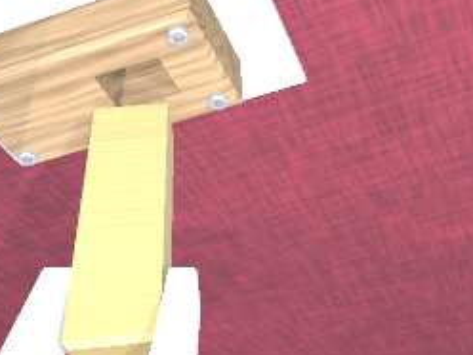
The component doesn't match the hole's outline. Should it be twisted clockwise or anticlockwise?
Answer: anticlockwise
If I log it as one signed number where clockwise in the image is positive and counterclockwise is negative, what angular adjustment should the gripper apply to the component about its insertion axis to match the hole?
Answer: -19°
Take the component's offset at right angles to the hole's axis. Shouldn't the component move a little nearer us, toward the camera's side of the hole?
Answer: Yes
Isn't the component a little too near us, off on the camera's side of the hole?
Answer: No
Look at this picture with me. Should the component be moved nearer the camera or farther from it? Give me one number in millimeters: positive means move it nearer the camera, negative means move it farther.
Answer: +4.1 mm
